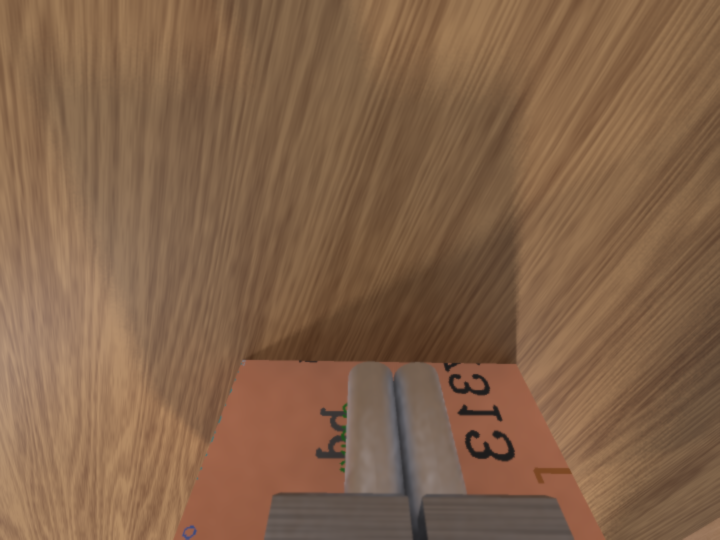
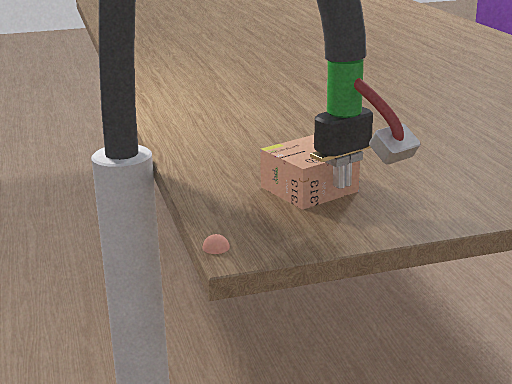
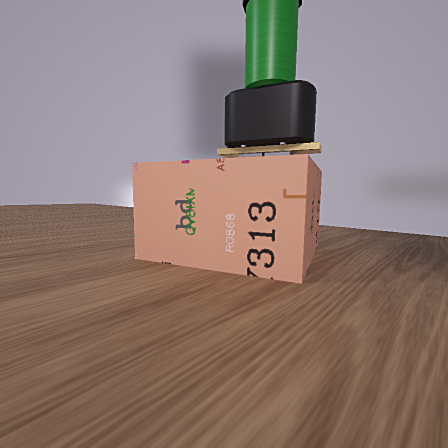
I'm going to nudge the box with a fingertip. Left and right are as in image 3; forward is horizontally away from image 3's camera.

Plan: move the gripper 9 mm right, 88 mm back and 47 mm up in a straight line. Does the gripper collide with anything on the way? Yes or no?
Yes
